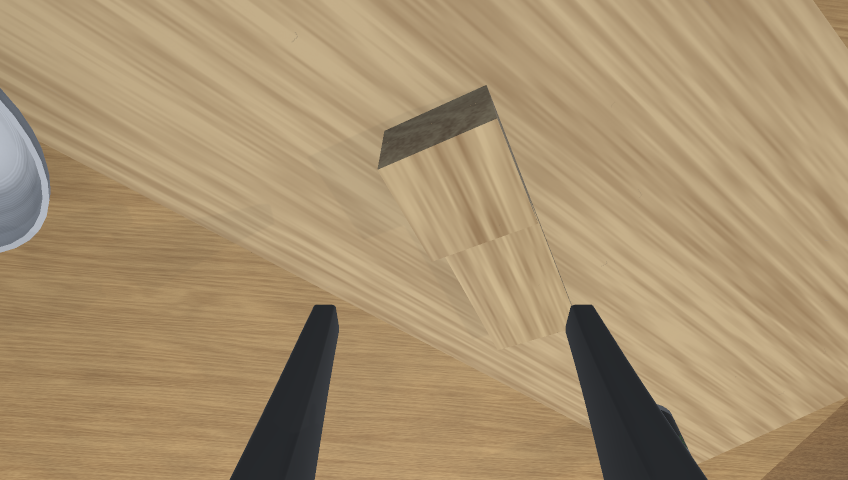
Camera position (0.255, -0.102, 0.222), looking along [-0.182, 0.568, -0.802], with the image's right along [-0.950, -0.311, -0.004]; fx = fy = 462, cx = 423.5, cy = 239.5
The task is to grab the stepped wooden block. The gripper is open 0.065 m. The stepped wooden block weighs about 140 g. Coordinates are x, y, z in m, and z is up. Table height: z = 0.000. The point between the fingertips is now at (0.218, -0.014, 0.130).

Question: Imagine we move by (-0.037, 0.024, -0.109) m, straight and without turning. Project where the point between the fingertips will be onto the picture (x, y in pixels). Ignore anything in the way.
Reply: (493, 208)

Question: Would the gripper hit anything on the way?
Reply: Yes

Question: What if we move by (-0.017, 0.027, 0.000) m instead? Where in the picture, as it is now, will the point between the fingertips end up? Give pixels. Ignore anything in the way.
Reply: (472, 383)

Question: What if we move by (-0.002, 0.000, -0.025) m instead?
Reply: (455, 263)

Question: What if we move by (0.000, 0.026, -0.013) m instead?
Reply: (424, 339)

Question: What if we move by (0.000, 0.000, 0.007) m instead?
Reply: (453, 336)

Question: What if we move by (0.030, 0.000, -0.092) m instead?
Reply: (378, 145)

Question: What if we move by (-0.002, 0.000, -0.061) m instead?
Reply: (449, 202)

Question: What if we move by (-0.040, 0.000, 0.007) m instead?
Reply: (585, 367)
